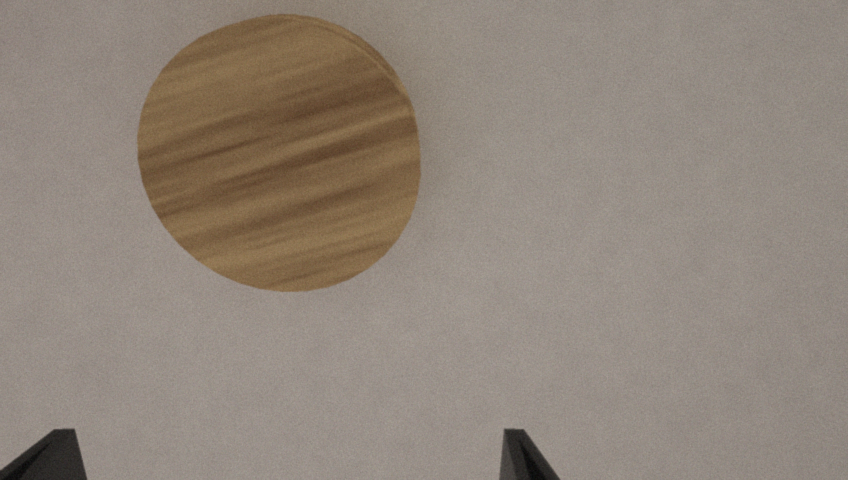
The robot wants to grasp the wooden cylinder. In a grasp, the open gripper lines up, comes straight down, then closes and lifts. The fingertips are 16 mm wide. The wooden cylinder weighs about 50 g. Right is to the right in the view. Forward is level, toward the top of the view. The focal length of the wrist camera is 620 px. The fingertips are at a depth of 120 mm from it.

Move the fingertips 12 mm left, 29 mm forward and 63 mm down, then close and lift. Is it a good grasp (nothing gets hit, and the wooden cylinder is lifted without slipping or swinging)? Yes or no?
Yes

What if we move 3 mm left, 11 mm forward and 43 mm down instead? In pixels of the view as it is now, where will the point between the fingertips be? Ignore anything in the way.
[306, 303]

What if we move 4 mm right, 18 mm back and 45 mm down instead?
[342, 393]

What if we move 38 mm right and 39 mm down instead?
[472, 346]

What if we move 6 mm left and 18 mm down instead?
[280, 405]
